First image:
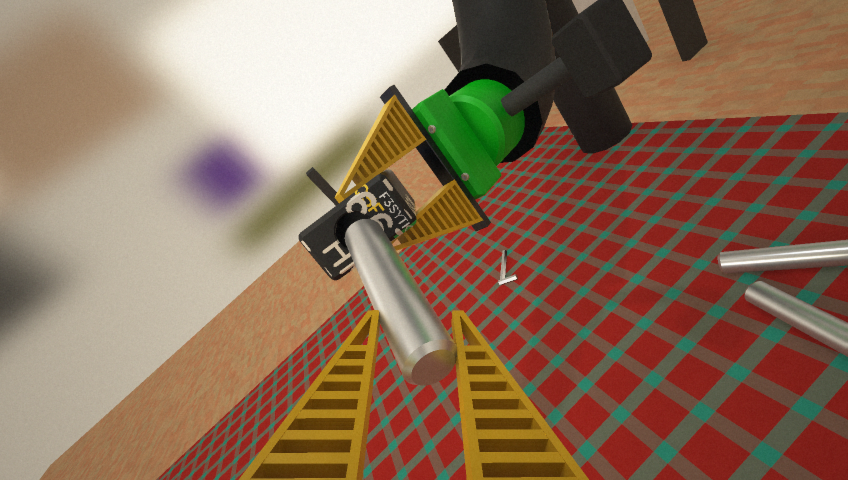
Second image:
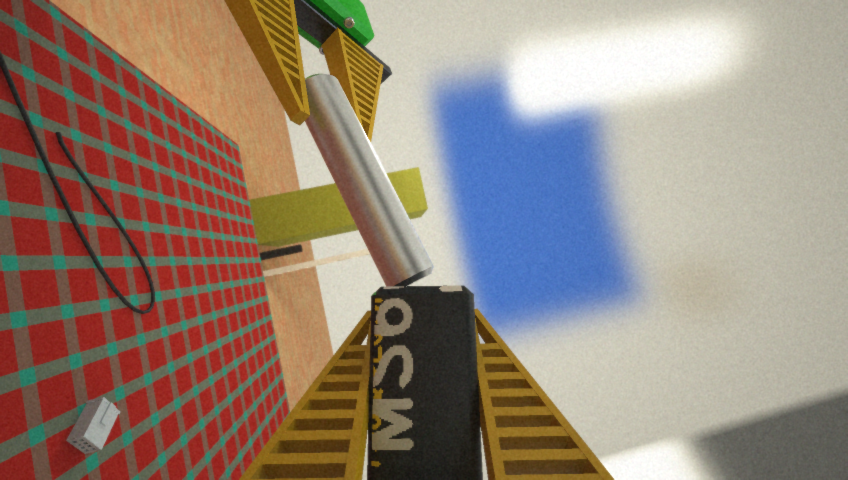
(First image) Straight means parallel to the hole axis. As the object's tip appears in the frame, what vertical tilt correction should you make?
Tip tilted down

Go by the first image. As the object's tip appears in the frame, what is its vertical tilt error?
Tip tilted up

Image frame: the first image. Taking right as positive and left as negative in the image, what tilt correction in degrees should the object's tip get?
20°

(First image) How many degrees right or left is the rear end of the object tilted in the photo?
20° right.

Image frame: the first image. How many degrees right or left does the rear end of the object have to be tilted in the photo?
20° left.

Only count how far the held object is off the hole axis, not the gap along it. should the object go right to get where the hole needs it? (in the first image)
no
